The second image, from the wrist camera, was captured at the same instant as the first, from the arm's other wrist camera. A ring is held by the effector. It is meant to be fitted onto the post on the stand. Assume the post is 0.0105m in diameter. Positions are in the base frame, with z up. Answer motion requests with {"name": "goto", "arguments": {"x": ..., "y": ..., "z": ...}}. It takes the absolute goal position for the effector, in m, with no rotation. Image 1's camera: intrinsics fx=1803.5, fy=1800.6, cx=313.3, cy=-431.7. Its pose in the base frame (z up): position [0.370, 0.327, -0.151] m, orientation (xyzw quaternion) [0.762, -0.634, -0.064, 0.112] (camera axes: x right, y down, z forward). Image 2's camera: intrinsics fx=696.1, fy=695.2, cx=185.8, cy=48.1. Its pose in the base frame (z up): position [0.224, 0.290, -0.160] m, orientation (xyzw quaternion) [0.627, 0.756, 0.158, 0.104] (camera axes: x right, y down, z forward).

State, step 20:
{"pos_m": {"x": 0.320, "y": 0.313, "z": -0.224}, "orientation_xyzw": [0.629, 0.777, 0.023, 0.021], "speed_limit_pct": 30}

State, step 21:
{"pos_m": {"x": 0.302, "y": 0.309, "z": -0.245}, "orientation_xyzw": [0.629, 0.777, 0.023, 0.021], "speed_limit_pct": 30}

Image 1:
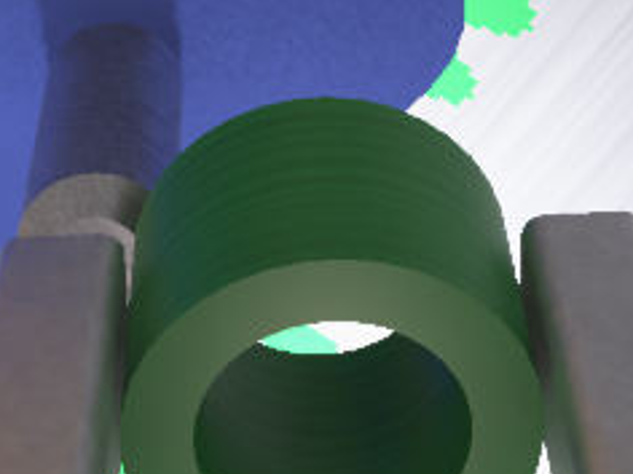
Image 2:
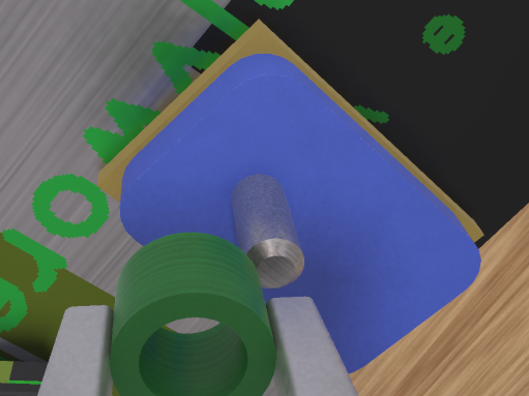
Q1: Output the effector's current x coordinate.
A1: 0.302

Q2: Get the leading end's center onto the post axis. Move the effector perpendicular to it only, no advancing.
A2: {"name": "goto", "arguments": {"x": 0.297, "y": 0.323, "z": -0.245}}

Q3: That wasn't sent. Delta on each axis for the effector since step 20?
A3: {"x": -0.018, "y": -0.004, "z": -0.021}

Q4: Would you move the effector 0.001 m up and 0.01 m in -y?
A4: {"name": "goto", "arguments": {"x": 0.302, "y": 0.299, "z": -0.244}}
